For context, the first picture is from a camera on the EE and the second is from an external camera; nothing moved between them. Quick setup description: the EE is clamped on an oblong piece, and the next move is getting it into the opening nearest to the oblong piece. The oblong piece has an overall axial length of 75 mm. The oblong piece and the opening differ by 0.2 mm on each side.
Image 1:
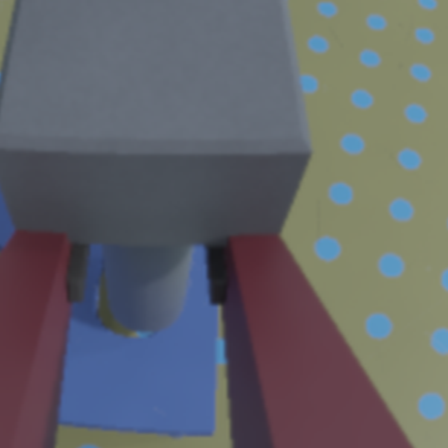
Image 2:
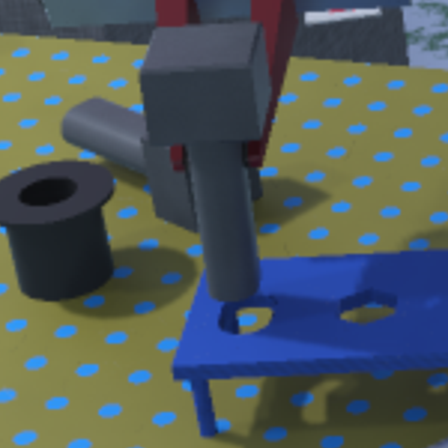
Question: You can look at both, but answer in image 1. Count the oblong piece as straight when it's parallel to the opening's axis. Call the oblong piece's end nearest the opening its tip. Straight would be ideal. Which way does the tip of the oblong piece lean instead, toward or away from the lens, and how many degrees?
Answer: Away from the lens, 2°
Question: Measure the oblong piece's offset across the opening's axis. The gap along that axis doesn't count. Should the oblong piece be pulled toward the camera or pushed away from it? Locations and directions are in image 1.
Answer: pushed
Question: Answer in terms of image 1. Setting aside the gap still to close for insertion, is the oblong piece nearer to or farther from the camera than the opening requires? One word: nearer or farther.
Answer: nearer
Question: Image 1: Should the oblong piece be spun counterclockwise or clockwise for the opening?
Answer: Clockwise
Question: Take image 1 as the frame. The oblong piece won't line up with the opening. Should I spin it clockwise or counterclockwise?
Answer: Spin it 3° clockwise.
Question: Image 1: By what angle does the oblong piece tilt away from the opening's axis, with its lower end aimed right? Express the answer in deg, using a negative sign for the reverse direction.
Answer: 1
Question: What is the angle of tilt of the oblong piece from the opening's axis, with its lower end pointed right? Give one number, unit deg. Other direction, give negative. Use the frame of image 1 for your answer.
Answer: 1
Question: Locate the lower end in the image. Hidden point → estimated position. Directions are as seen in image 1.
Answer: (146, 281)
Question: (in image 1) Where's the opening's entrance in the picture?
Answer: (134, 288)
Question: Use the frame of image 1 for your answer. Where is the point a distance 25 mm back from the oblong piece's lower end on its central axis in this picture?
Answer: (147, 228)
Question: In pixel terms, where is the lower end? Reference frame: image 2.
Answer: (235, 283)
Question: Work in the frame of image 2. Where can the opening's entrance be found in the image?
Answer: (246, 312)
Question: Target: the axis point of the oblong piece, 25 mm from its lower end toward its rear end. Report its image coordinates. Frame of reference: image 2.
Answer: (224, 206)
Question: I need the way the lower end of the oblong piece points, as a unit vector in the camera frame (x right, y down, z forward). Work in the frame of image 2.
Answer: [0.06, 0.89, 0.45]
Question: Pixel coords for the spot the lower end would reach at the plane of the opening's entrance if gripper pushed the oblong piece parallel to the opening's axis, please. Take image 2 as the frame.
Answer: (239, 309)
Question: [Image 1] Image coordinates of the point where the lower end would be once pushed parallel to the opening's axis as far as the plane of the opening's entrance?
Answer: (145, 297)
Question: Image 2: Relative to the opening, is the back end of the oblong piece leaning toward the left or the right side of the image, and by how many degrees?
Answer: Toward the right side, 2 degrees
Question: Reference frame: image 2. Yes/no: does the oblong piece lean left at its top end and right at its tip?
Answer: no
